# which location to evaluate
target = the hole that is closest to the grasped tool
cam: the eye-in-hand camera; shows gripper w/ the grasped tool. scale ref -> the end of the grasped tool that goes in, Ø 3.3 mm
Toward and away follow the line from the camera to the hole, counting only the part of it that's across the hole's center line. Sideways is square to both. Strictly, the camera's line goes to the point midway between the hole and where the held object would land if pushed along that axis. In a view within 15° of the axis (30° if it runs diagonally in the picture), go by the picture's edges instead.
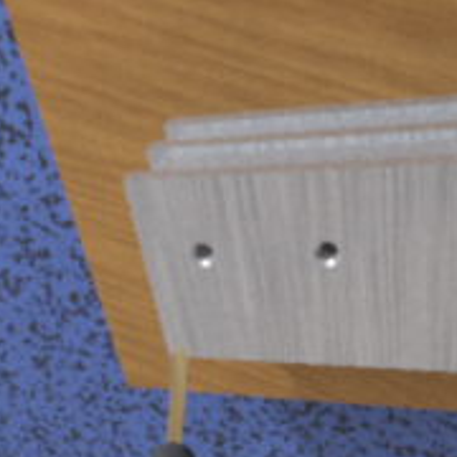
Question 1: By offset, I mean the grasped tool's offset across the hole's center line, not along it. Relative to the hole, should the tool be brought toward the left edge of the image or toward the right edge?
It should be brought toward the left edge.
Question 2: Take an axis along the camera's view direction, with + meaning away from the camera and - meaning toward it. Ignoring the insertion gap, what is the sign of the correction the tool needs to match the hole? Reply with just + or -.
+
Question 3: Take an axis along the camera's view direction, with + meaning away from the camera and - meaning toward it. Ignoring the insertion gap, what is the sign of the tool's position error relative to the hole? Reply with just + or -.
-
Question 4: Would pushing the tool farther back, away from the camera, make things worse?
No
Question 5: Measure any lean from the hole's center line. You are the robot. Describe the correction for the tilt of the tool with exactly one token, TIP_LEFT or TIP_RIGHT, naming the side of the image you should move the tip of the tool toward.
TIP_RIGHT
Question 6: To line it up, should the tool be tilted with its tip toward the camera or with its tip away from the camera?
Tilt it 13° with its tip toward the camera.
